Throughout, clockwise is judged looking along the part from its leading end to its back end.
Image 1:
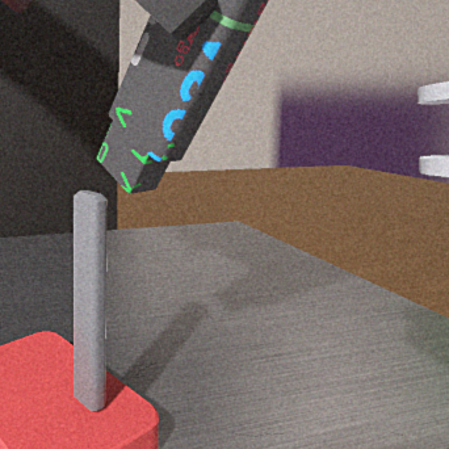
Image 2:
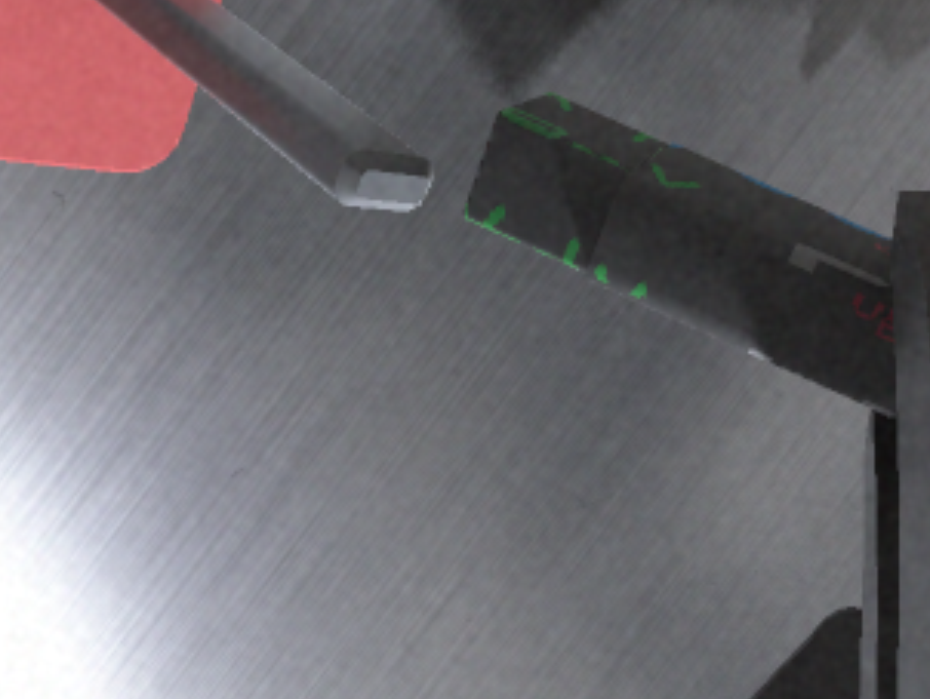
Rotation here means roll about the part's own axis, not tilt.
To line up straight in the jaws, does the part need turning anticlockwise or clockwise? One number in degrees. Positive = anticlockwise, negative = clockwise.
-26
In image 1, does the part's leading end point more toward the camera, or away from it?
Away
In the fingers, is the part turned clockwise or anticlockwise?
Anticlockwise
